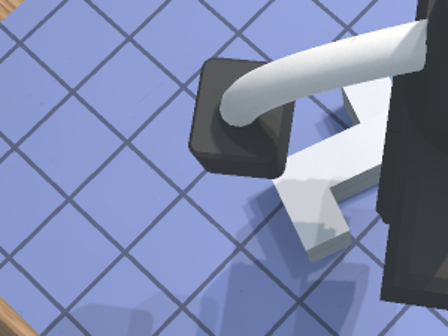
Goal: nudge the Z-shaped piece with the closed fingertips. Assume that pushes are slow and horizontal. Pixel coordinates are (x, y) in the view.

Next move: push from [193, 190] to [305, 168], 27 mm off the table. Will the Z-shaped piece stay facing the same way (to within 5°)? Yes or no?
Yes
